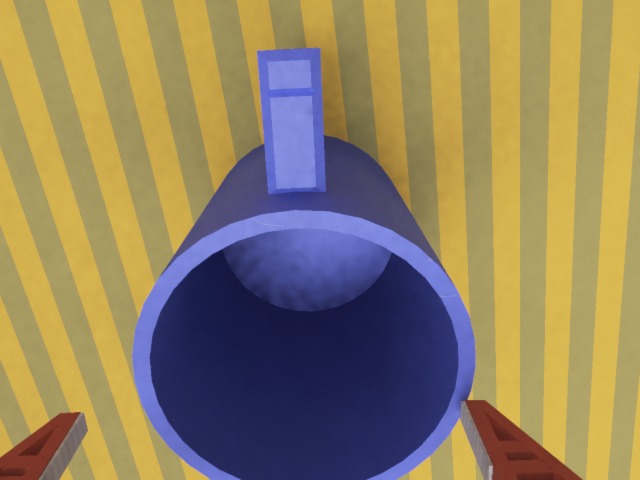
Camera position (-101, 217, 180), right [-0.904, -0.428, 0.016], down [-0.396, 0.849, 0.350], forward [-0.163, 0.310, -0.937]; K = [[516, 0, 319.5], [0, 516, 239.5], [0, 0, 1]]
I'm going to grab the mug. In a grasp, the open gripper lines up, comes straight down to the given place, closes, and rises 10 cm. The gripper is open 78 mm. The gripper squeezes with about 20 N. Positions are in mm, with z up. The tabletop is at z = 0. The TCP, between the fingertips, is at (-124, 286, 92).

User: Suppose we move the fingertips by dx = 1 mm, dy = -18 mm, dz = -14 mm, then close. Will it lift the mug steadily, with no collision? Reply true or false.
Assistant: true

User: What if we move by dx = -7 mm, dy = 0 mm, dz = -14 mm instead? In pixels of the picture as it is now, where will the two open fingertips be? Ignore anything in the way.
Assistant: (141, 390) and (470, 380)

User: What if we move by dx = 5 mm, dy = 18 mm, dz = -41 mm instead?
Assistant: (107, 367) and (375, 359)

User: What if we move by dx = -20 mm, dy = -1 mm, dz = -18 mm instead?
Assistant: (194, 395) and (509, 386)
